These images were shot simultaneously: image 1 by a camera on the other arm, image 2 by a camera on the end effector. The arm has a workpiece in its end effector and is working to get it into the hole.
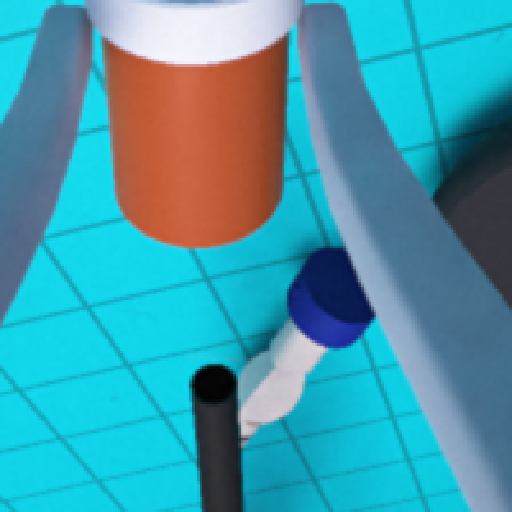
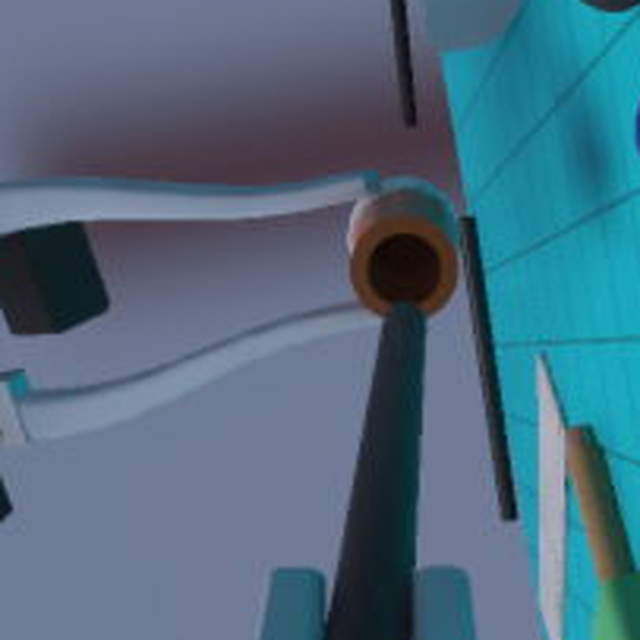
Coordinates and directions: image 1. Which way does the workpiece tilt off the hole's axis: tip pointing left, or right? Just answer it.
Left
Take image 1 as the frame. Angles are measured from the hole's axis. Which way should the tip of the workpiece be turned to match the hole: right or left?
Right
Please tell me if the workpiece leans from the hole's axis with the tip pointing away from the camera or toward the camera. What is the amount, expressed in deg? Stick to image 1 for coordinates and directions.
Away, 1.1°
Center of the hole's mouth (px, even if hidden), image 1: [199, 180]
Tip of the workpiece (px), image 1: [213, 384]
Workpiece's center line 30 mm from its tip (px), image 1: [221, 488]
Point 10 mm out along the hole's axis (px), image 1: [200, 231]
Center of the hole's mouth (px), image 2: [404, 270]
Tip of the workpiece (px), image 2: [404, 322]
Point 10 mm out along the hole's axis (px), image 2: [404, 281]
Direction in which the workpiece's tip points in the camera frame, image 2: [0.01, -0.36, 0.93]
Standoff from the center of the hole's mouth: 46.8 mm
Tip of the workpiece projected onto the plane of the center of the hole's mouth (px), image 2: [404, 262]
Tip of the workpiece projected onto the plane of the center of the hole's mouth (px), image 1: [211, 177]
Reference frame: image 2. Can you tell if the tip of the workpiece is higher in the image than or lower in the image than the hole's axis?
Higher
